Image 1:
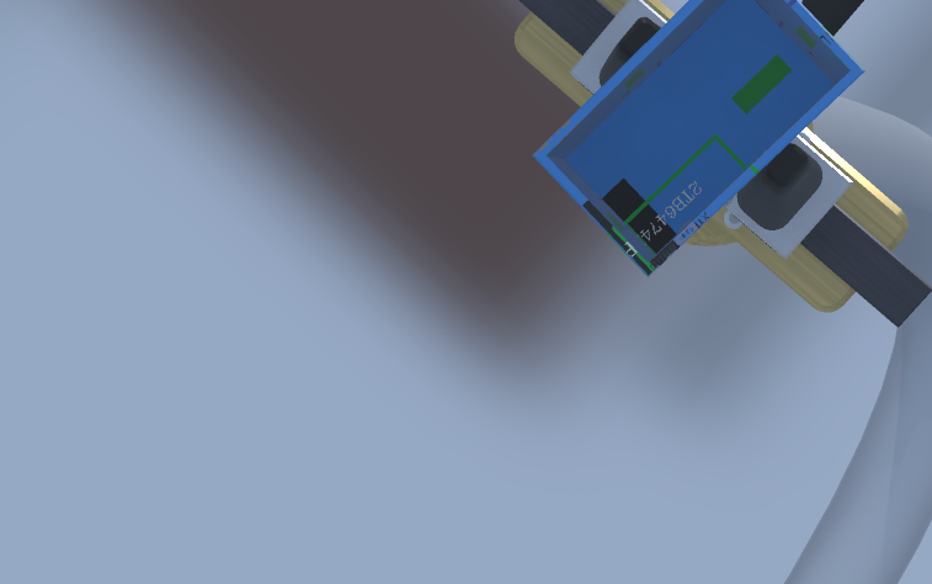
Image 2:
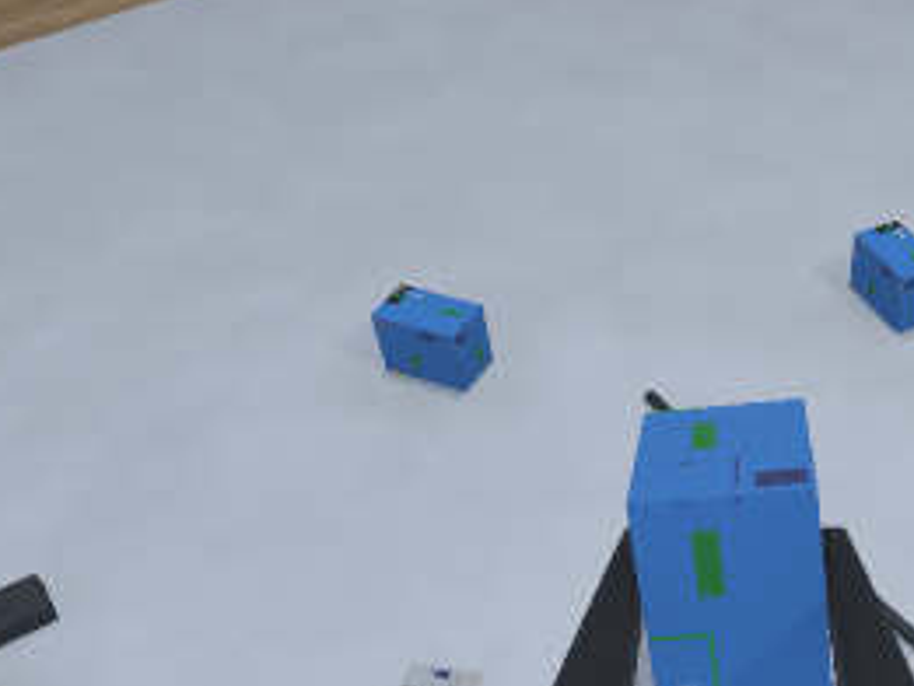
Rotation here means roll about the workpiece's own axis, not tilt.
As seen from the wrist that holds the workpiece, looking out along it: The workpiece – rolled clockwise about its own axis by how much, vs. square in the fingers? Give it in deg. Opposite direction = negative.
-5.7

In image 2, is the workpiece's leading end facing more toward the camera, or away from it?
Away
